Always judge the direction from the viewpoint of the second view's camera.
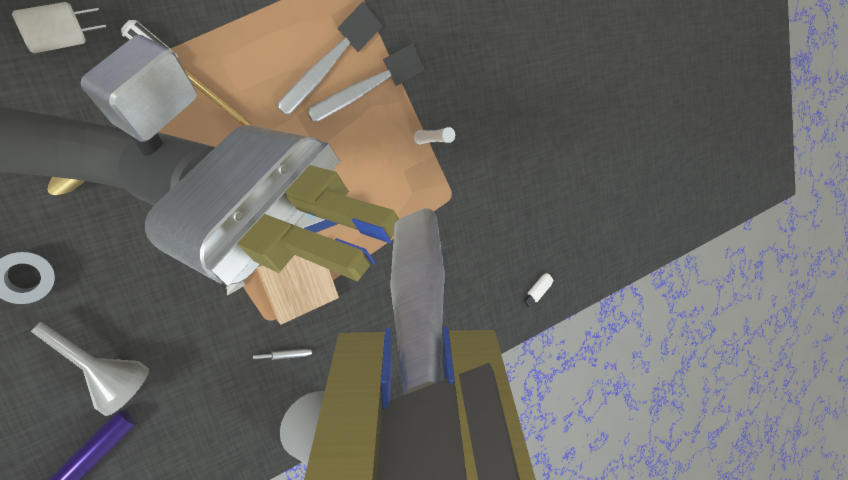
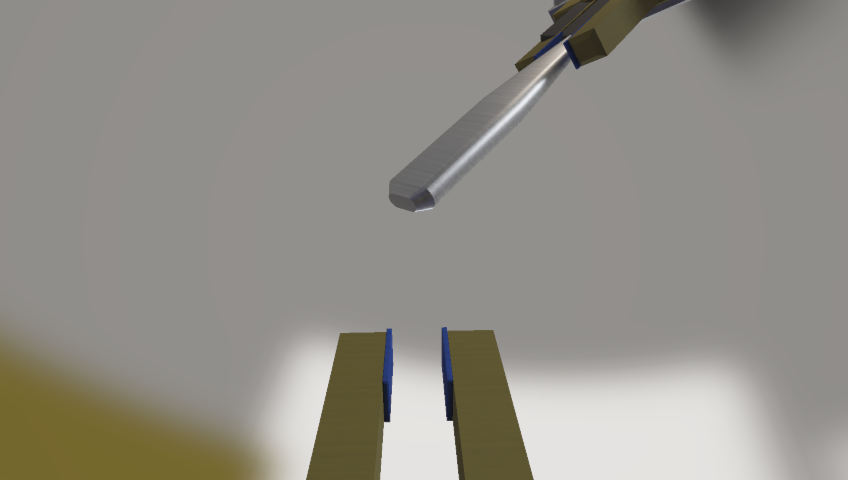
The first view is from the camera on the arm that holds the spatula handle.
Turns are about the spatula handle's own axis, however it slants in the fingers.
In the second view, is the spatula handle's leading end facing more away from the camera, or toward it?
Toward
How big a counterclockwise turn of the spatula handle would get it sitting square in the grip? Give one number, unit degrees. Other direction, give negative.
23.5
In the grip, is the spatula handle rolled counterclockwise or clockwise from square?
Clockwise
